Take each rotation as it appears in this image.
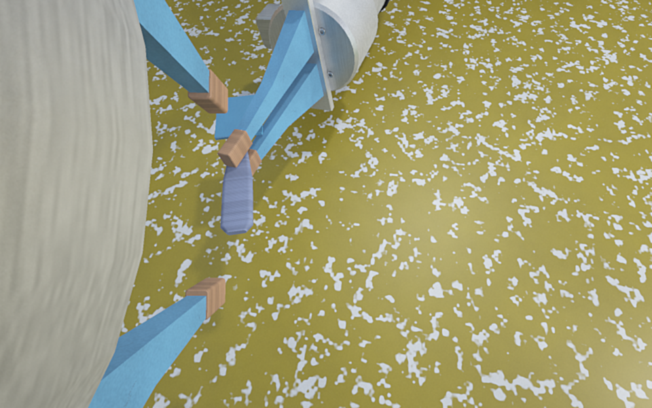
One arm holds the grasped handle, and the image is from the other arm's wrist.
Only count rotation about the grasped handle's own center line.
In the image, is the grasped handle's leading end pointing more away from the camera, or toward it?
toward

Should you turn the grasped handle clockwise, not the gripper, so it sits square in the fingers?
no
